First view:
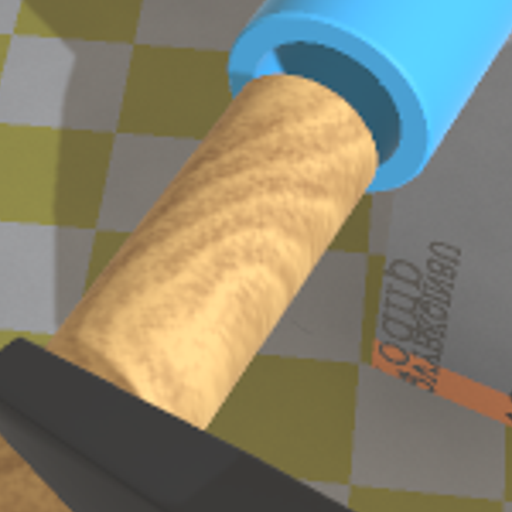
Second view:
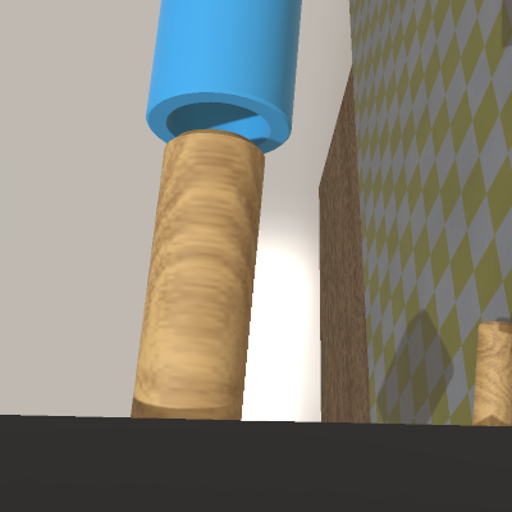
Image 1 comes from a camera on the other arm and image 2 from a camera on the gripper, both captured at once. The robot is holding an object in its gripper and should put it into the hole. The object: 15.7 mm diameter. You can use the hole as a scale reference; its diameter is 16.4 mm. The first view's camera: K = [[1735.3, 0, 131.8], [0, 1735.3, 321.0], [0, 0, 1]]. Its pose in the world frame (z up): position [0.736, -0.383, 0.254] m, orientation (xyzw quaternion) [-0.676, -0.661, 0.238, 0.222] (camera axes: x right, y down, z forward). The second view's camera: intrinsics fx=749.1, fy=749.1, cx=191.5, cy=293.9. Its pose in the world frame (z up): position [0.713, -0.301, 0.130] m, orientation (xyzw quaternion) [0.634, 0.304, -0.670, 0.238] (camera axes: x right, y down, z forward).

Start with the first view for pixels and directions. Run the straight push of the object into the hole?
Yes. It's lined up and straight, so push it straight in.
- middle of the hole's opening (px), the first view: (326, 108)
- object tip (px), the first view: (310, 129)
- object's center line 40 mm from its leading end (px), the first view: (102, 420)
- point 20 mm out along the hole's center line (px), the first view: (231, 241)
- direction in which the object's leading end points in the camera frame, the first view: [0.51, -0.69, 0.52]
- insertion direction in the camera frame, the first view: [0.50, -0.69, 0.52]
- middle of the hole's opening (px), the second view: (218, 128)
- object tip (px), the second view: (215, 148)
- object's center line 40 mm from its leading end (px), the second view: (187, 407)
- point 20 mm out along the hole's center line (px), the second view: (205, 250)
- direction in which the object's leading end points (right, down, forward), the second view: [0.11, -0.97, 0.24]
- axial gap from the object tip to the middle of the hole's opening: 3 mm
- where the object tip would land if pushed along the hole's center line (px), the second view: (217, 128)
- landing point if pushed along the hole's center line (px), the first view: (326, 107)
